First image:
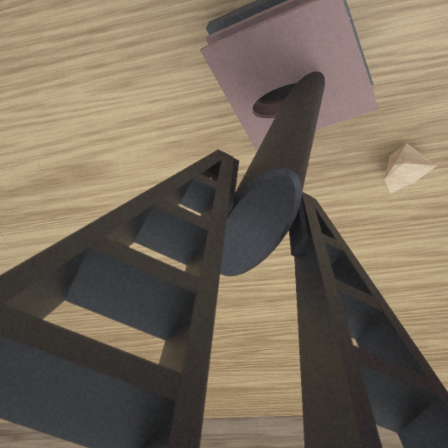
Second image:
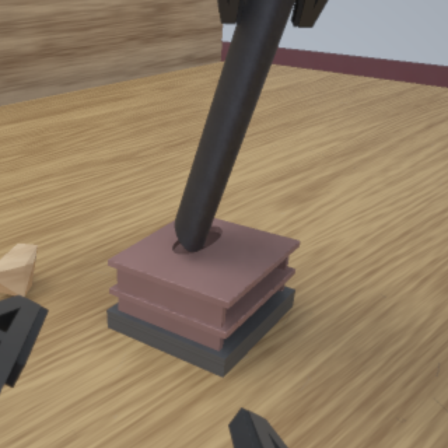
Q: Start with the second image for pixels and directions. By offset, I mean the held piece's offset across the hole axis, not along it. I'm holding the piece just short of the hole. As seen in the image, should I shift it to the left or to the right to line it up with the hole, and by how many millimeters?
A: To the right, 4.2 mm

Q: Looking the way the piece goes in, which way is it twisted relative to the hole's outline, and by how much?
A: Counterclockwise, 37°

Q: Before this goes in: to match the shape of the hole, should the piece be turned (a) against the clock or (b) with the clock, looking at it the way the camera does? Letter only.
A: b

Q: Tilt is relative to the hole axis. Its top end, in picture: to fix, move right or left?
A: left

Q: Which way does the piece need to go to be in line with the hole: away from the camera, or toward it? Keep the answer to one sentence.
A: It needs to go away from the camera.

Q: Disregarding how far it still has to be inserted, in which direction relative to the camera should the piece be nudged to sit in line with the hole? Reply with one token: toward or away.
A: away

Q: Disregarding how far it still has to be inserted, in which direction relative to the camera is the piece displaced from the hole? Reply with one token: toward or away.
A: toward

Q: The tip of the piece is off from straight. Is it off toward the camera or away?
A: away

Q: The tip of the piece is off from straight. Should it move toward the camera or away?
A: toward

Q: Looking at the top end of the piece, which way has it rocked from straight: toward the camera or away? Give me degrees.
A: Toward the camera, 8°
